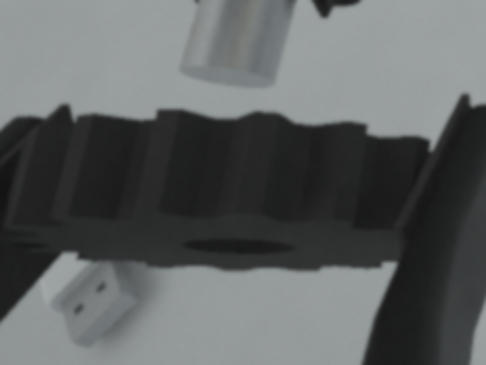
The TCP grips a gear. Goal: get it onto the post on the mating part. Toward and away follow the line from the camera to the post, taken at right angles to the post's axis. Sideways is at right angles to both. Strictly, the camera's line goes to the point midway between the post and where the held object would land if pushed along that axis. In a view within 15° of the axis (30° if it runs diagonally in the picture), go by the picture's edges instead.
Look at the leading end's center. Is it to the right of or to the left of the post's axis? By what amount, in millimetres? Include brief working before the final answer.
Leading end at (257, 157), post at (227, 77)
Gap along the axis ≈ 7.7 mm
Pushed straight on, it lands at (279, 71)
Its miss has a component of 49.3 px to the right
Scale that way ≈ 11.64 px/mm
Offset = 49.3 / 11.64 = 4.2 mm
Answer: right, 4.2 mm
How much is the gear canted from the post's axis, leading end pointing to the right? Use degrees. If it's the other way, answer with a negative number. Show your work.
Leading end at (257, 157)
10 mm back along its center line: (234, 277)
If it were straight, that would be at (225, 277)
The difference has a component of 8.5 px to the right
At about 12.76 px/mm, that's 8.5 / 12.76 = 0.7 mm
Its back end leans asin(0.7 / 10) = 4° that way, so its leading end points to the left
Answer: -4
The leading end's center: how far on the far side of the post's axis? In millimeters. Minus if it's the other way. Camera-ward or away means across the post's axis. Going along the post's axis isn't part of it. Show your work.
Leading end at (257, 157), post at (227, 77)
Gap along the axis ≈ 7.7 mm
Pushed straight on, it lands at (279, 71)
Its miss has a component of 13.6 px nearer to the camera
Scale that way ≈ 2.11 px/mm
Offset = 13.6 / 2.11 = 6.4 mm
Answer: -6.4
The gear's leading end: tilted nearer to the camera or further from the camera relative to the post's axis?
further
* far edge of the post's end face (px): (226, 85)
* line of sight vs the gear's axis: 79°
